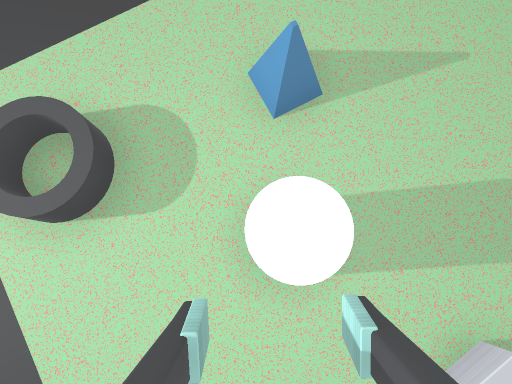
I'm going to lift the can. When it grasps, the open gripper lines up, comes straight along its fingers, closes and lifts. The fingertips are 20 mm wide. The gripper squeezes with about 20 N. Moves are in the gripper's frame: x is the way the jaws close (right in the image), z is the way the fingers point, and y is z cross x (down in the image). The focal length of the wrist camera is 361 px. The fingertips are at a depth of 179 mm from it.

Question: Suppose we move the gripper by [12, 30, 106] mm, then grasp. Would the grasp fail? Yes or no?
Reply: Yes

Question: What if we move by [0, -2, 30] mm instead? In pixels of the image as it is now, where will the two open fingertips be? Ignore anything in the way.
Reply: [214, 289] and [329, 286]
